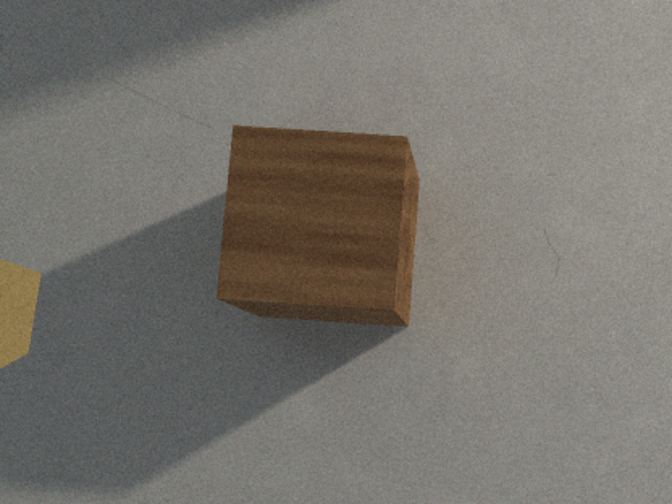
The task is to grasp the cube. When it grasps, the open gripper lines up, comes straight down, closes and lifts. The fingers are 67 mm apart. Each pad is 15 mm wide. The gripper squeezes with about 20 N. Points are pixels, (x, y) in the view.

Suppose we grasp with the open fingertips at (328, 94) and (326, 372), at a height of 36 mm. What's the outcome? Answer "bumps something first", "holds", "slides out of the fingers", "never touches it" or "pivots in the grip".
holds
